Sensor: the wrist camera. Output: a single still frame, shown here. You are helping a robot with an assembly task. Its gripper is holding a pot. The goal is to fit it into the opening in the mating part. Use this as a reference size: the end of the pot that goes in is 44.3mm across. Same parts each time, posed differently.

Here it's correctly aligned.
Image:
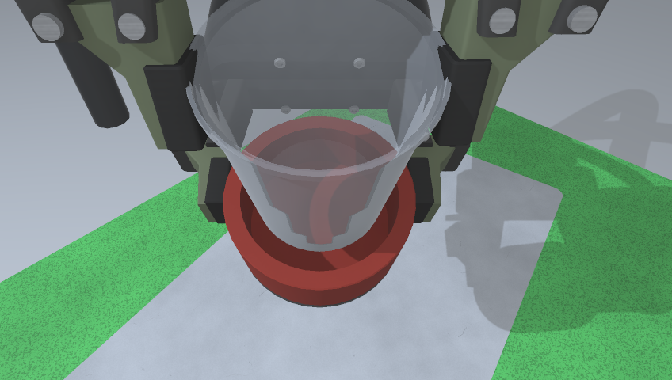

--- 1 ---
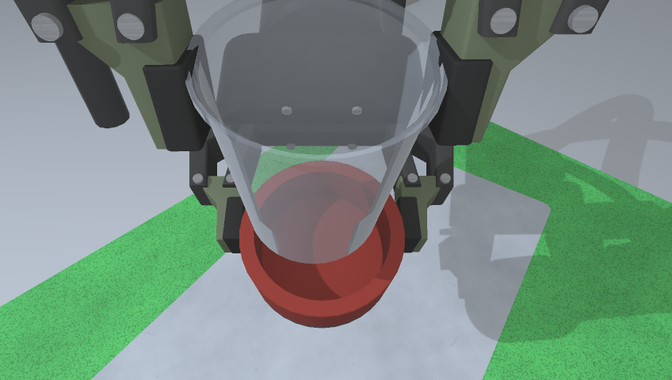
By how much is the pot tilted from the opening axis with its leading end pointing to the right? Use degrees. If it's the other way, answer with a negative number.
-2

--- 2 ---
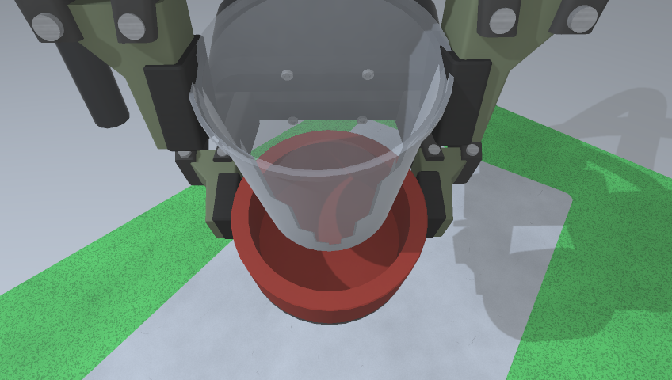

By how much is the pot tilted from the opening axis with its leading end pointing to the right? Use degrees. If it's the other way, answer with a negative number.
2

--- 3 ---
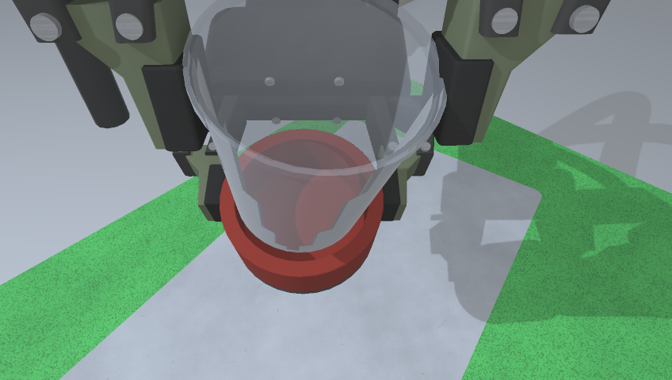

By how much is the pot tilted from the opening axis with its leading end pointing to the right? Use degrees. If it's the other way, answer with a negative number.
-7

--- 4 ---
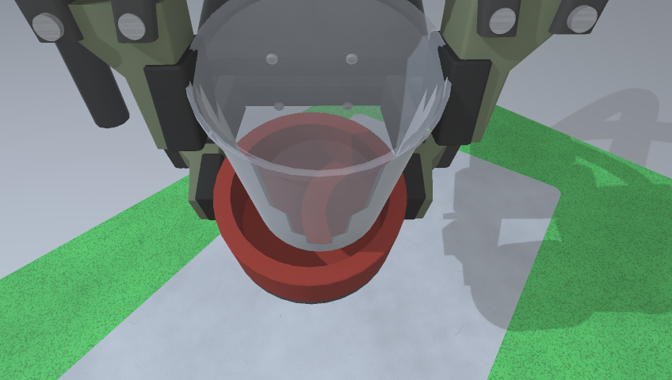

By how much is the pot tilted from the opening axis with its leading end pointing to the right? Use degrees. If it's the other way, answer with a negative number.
0

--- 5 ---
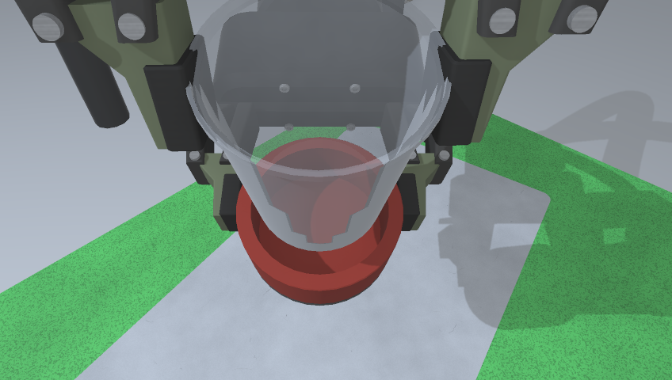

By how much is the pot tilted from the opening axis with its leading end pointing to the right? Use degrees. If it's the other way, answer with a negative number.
0

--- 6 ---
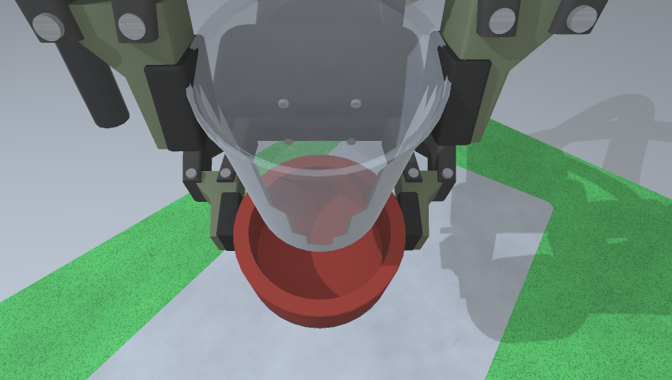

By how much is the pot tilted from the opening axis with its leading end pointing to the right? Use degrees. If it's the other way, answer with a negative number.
0

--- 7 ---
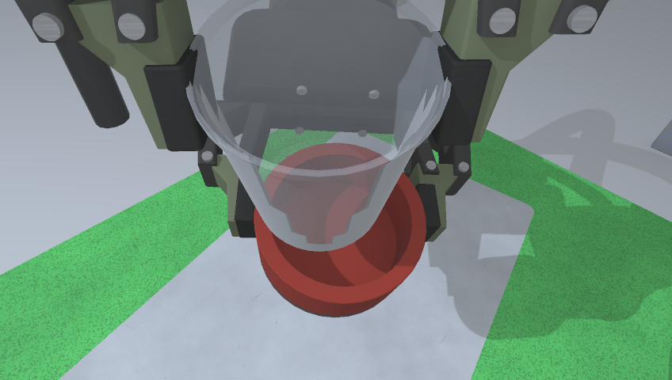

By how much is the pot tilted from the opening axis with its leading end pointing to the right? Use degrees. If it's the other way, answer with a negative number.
5
